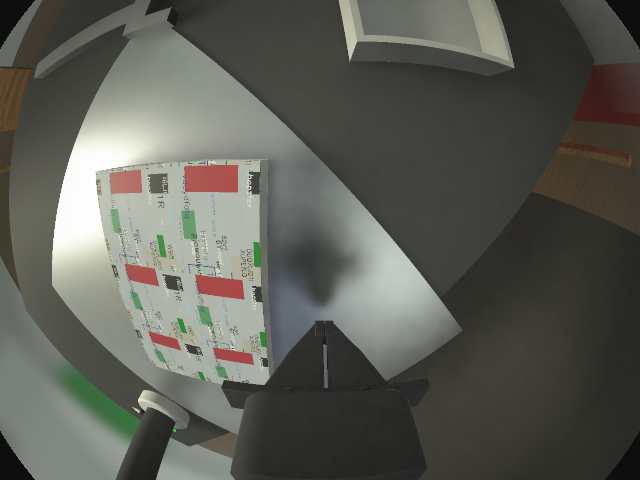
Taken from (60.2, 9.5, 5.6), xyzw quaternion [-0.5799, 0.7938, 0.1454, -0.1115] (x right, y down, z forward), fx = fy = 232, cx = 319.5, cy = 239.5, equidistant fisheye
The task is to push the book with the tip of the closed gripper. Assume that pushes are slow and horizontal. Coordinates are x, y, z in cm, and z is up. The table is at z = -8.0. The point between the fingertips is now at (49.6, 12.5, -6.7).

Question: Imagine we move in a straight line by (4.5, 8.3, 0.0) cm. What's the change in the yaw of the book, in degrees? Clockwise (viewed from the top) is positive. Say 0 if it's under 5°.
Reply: 0

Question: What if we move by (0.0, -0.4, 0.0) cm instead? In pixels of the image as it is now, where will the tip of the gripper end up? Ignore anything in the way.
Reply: (329, 323)

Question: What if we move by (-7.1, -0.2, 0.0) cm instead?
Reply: (350, 378)
